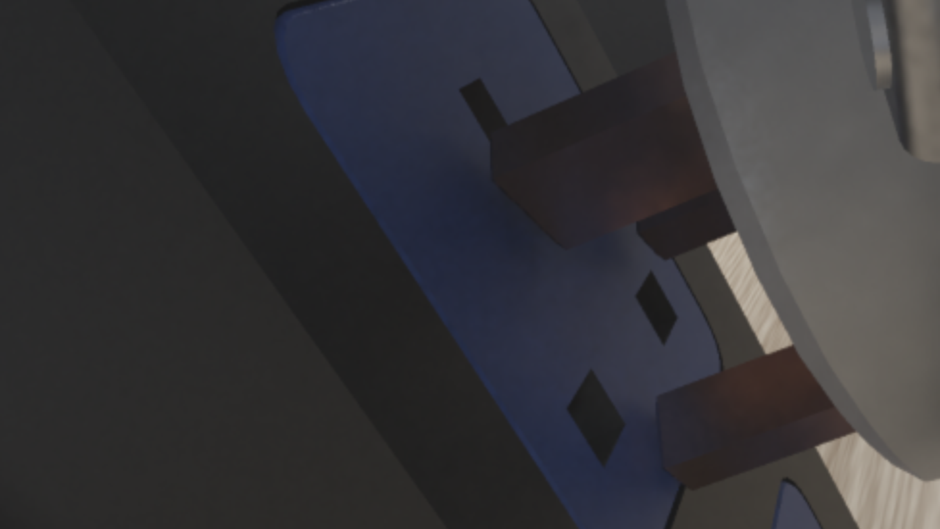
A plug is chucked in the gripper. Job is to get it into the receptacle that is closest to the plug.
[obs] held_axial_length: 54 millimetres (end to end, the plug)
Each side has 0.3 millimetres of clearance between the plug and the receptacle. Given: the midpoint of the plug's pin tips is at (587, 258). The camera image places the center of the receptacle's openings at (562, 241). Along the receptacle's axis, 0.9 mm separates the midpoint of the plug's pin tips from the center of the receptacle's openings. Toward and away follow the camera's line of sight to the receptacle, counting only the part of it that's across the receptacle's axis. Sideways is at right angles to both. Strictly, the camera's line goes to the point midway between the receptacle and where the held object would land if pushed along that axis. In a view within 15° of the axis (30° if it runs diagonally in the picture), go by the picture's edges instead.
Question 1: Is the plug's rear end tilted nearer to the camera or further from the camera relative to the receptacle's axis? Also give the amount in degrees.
Nearer, 2.5°

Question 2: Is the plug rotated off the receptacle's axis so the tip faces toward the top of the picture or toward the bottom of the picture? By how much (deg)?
Up, 2.0°

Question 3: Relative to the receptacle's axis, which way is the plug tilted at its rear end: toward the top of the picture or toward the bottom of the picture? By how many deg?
Down, 2.0°

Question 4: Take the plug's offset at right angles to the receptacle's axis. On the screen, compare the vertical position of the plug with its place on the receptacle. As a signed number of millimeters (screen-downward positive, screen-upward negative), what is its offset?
+1.8 mm

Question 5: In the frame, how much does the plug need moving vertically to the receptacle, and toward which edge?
1.8 mm, toward the top edge

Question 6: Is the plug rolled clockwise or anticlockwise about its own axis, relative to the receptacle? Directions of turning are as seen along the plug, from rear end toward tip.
Anticlockwise

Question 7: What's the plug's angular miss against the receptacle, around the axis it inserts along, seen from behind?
35.0 degrees counterclockwise

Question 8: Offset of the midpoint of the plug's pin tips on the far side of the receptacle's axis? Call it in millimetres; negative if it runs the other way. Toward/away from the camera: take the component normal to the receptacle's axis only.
0.4
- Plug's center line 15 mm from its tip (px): (776, 181)
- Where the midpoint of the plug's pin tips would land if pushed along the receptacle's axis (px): (576, 263)
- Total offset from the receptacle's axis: 1.8 mm
